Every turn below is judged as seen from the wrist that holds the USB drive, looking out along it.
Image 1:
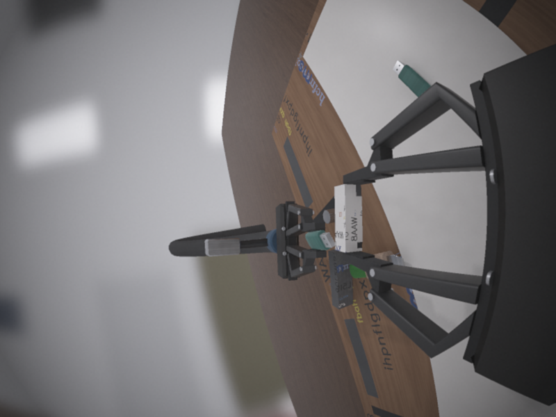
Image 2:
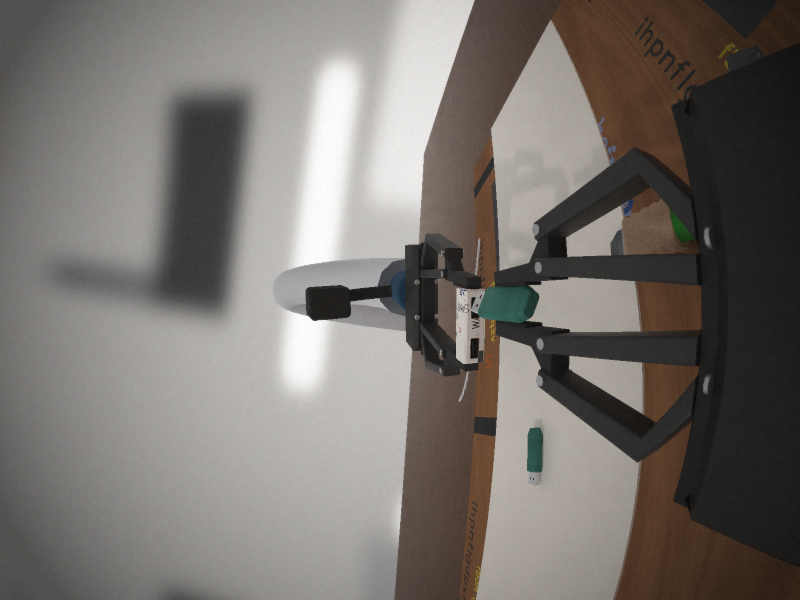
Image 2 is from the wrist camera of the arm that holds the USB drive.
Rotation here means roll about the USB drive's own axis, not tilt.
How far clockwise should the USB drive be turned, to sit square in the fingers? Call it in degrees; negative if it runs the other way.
-27
